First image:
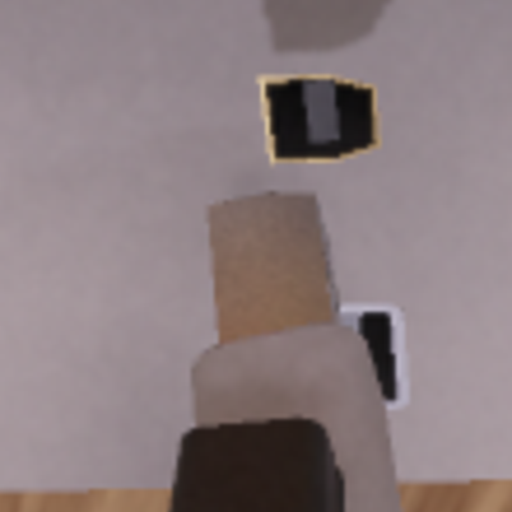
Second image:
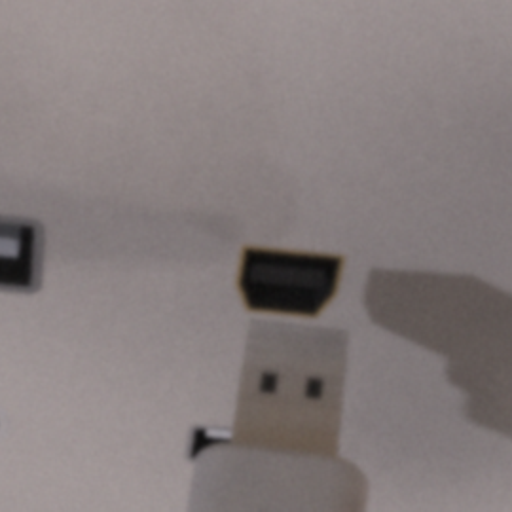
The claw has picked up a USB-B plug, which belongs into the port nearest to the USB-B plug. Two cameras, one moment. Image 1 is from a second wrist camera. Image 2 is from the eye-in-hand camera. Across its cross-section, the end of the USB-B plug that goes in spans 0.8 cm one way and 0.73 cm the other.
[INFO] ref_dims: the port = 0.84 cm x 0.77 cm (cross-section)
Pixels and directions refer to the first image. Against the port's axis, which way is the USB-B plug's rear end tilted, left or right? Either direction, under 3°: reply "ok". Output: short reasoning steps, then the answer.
Tip at [270, 225]
10 mm back along its center line: [285, 354]
If it were straight, that would be at [265, 347]
The difference has a component of 20.2 px right
At about 15.45 px/mm, that's 20.2 / 15.45 = 1.3 mm
Its rear end leans asin(1.3 / 10) = 7° that way, so its tip points left
Answer: Right
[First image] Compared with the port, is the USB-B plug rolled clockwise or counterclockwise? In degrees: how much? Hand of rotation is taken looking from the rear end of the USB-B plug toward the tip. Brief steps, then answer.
Across its tip, its midline runs from [219, 235] to [322, 214]
Matched to the port, that would run from [218, 232] to [322, 218]
So it's rolled about 6° counterclockwise
Answer: Counterclockwise, 6°
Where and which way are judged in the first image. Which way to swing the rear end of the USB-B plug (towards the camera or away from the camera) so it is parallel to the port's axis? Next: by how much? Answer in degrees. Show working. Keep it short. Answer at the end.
If it were straight, the USB-B plug would be seen about 50° from end-on
It's seen about 55° from end-on
Its rear end leans 55 - 50 = 5° away from the camera, so its tip points towards the camera
Answer: Towards, 5°
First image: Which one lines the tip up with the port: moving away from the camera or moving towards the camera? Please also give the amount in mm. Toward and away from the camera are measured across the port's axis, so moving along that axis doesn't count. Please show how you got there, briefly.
The first image: tip at [270, 225], port at [321, 119]
The second image: tip at [298, 349], port at [287, 282]
Let g be the gap along the axis, d the offset away from the first image's camera, and s the offset to the right in the first image
s ≈ -3.4 mm
In the first image it looks 7.3 mm out along the axis: 0.73 g + 0.69 d + 0.01 s = 7.3
In the second image it looks 0.9 mm across the axis (right is positive): -0.97 d - 0.23 s = 0.9
Solving: g = 10.2 mm, d = -0.1 mm
Answer: Away, 0.1 mm
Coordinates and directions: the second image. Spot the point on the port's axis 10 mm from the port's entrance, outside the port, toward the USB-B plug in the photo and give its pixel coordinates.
[287, 374]
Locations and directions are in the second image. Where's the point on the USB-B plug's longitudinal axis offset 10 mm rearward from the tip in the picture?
[284, 461]
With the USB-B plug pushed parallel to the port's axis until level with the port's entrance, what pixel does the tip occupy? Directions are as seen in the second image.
[297, 256]
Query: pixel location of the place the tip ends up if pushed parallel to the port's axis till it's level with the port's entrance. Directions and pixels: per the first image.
[275, 116]
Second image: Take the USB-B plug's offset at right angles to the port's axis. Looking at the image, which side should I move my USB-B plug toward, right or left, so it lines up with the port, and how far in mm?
Left, 0.9 mm
